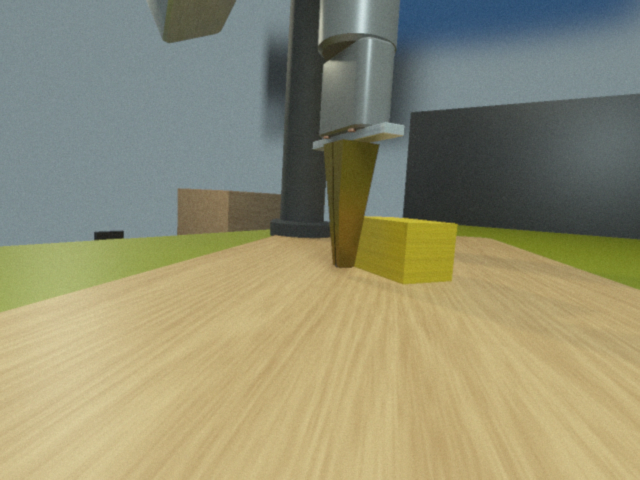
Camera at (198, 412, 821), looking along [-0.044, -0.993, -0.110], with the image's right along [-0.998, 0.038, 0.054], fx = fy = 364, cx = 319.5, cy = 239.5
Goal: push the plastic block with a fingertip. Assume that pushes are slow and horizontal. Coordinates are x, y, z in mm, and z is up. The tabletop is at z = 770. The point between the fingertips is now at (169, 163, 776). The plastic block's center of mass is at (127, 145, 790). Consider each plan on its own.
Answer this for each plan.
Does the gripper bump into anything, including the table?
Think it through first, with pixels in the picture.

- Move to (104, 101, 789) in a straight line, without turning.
Path of the gripper's tip: (343, 267) to (411, 242)
Height above the table: 6 mm to 19 mm
After 16 mm, a finger hits the plastic block at (372, 218).
Answer: Yes

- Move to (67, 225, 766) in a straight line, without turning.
Path of the gripper's tip: (343, 267) to (539, 313)
Height above the table: 6 mm to -4 mm
After 25 mm, a finger hits the plastic block at (394, 221).
Answer: Yes

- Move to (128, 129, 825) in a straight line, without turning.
Path of the gripper's tip: (343, 267) to (395, 199)
Height above the table: 6 mm to 55 mm
After 24 mm, a finger hits the plastic block at (376, 218).
Answer: Yes
